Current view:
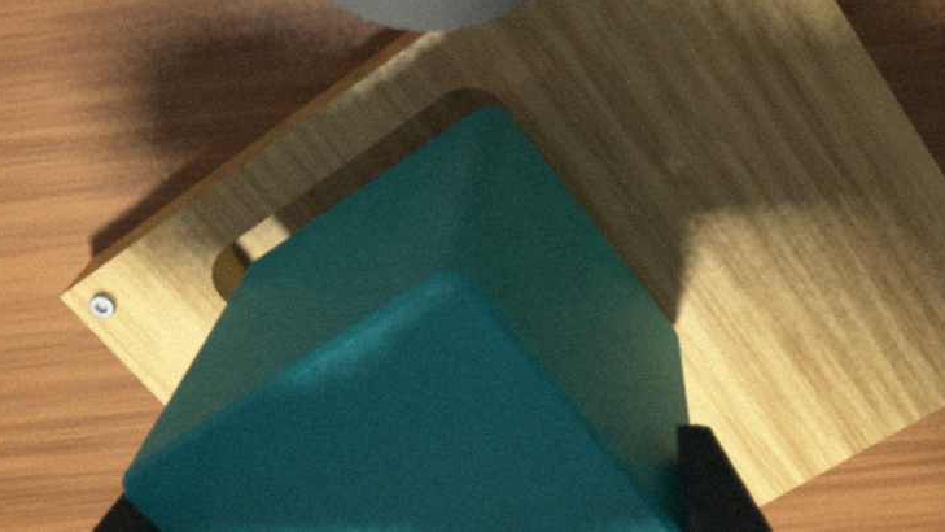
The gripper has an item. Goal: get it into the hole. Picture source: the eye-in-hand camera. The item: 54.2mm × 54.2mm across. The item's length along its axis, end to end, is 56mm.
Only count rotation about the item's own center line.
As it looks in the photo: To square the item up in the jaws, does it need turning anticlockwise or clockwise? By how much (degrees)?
clockwise, 31°

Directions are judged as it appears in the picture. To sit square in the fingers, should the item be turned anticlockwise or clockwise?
clockwise

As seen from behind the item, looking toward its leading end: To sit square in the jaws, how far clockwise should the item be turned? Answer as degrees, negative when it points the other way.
31

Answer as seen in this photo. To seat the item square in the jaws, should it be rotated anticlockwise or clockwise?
clockwise
